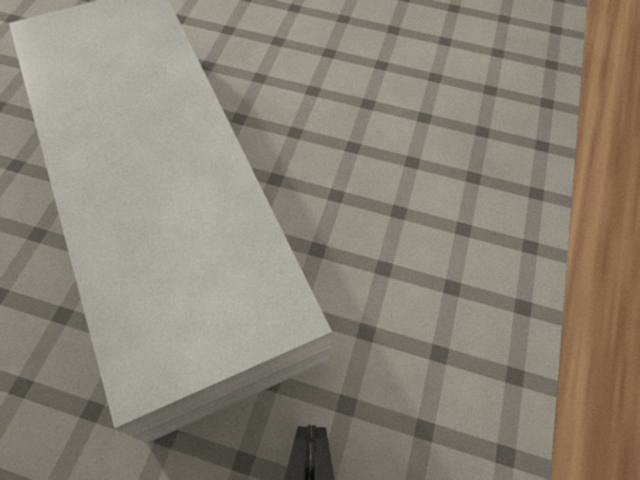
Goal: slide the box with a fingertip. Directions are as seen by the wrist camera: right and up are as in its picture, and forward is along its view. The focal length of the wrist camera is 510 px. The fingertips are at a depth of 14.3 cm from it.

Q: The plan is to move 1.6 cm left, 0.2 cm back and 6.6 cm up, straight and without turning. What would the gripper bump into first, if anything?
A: The box
